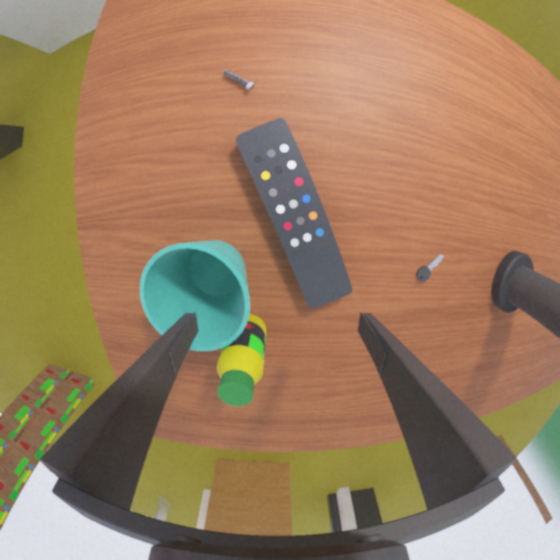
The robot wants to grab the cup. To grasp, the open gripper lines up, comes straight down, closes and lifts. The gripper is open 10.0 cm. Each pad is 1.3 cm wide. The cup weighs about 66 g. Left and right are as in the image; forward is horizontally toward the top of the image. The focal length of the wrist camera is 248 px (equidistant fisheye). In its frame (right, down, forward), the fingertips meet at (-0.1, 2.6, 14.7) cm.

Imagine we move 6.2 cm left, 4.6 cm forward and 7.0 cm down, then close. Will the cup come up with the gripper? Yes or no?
No

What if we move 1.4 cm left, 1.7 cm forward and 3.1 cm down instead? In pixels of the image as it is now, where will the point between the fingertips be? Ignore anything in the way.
(258, 279)

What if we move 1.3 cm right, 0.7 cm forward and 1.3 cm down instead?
(297, 303)
